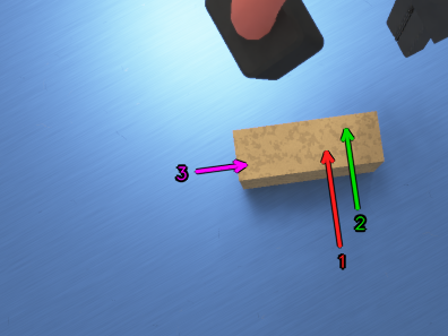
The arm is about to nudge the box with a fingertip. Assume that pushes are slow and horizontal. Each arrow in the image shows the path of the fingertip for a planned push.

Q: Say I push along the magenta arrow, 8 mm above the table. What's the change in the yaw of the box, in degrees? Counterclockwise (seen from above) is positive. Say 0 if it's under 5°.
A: 0
